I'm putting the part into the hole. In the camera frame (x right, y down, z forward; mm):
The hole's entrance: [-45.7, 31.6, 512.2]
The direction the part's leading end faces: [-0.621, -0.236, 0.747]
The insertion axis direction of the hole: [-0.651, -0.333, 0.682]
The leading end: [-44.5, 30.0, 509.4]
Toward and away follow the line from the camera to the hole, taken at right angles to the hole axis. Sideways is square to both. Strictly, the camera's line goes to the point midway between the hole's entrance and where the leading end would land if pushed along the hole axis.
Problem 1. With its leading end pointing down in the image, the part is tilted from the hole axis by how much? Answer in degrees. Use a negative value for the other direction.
3

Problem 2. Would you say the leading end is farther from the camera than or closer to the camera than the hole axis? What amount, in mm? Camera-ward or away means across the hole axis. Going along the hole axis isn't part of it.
Closer, 2.0 mm

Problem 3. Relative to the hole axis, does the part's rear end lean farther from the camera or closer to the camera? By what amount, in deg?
Closer, 6°

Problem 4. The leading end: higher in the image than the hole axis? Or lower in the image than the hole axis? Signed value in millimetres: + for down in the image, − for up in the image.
-1.7
